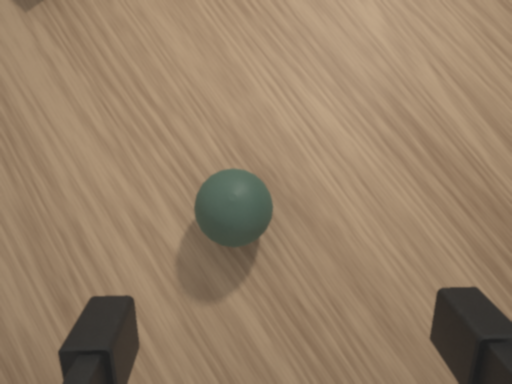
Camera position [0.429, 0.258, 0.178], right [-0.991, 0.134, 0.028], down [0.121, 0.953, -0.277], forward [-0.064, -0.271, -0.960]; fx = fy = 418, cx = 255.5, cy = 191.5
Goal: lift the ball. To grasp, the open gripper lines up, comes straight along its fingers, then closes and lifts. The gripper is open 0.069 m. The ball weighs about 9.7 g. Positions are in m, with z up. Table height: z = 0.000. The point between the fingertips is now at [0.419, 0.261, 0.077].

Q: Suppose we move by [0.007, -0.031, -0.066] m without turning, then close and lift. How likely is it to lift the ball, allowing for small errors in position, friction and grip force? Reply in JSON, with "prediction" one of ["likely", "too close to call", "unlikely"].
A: {"prediction": "too close to call"}

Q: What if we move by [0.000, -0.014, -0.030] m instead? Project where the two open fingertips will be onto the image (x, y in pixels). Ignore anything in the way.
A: [158, 273] and [380, 268]

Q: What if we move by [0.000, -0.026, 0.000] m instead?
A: [131, 213] and [406, 208]
